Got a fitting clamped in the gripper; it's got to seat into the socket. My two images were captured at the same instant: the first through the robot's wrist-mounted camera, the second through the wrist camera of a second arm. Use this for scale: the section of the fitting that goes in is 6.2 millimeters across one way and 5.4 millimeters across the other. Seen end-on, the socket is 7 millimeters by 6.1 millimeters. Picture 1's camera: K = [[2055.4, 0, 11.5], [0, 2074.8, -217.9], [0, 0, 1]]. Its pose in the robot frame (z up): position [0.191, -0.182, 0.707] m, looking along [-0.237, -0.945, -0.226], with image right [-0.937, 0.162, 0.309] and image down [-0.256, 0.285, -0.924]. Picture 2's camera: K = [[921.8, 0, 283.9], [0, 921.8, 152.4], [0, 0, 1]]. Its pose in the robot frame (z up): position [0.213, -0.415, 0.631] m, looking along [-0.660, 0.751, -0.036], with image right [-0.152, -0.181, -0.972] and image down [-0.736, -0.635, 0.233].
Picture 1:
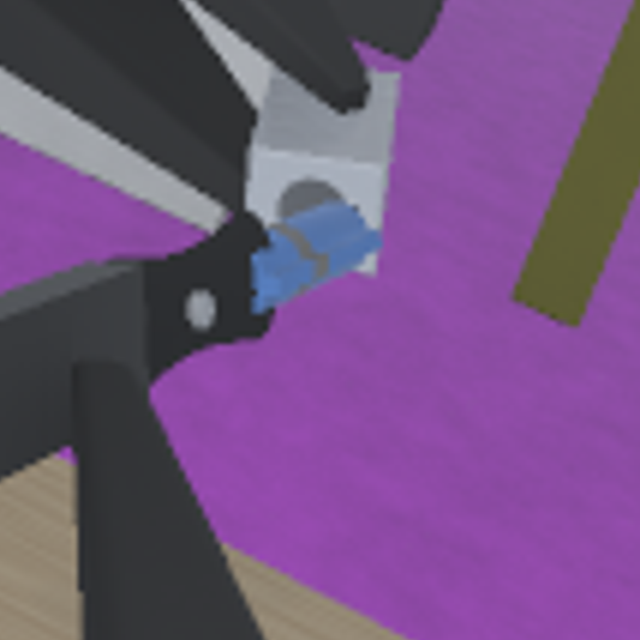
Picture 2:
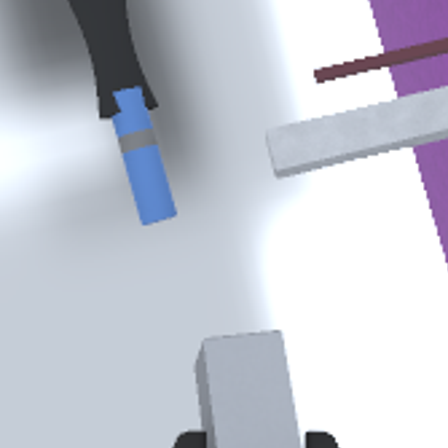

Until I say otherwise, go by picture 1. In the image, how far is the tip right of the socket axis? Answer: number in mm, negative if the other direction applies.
+2.5
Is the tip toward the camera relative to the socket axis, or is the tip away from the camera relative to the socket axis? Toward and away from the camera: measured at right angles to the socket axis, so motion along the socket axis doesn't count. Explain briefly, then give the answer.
Picture 1: tip at [339, 236], socket at [312, 212]
Picture 2: tip at [159, 220], socket at [236, 346]
Let g be the gap along the axis, d the offset away from picture 1's camera, and s the offset to the right in picture 1
s ≈ 2.5 mm
In picture 1 it looks 1.2 mm out along the axis: 0.43 g + 0.91 d - 0.01 s = 1.2
In picture 2 it looks 19.3 mm out along the axis: 0.97 g - 0.02 d - 0.26 s = 19.3
Solving: g = 20.4 mm, d = -8.3 mm
Answer: toward
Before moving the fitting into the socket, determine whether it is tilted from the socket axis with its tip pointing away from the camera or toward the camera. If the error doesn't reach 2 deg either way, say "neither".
away
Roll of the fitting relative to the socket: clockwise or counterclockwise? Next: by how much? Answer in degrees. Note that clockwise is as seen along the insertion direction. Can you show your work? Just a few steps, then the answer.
Across its tip, its midline runs from [337, 201] to [341, 271]
Matched to the socket, that would run from [344, 202] to [334, 270]
So it's rolled about 12° counterclockwise
Answer: counterclockwise, 12 deg
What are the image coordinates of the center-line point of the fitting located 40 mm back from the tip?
[83, 347]
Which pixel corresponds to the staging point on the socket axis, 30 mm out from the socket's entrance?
[276, 384]
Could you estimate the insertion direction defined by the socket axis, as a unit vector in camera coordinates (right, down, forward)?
[0.23, -0.23, 0.95]
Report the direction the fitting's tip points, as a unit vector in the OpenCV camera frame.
[0.53, 0.02, 0.85]
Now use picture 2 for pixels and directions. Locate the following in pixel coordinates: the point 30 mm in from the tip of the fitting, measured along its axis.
[104, 24]
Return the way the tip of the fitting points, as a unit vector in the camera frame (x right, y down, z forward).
[0.28, 0.96, -0.07]
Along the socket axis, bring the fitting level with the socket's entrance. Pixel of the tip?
[175, 359]
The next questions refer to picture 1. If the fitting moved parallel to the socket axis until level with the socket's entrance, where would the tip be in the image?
[357, 133]
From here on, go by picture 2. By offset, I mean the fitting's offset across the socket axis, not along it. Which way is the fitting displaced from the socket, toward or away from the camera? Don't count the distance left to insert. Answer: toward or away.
away
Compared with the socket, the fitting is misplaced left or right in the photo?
Left
